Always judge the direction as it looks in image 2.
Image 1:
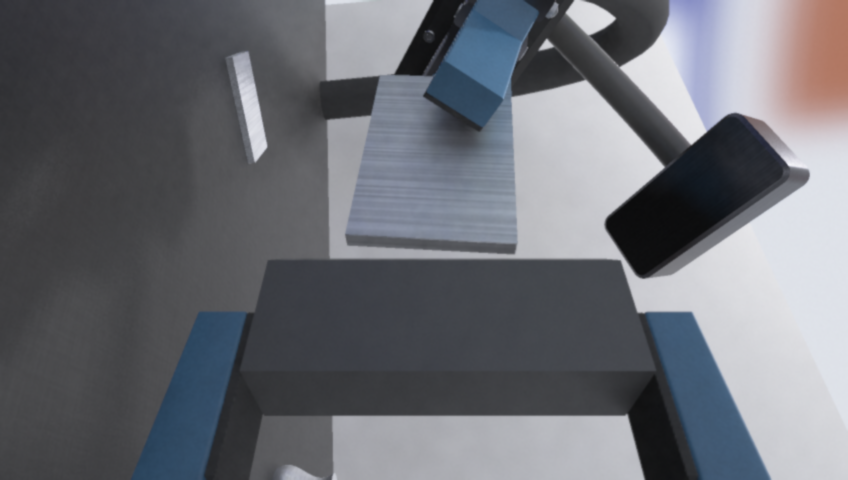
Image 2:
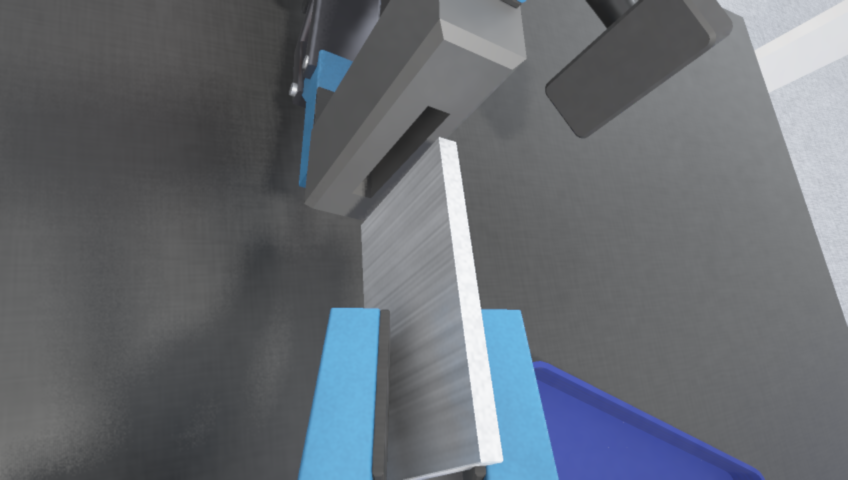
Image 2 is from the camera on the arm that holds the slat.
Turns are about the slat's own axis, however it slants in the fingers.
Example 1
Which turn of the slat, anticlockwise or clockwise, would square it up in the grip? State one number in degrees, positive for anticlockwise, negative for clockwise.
28.0
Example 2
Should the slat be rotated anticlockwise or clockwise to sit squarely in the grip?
Anticlockwise
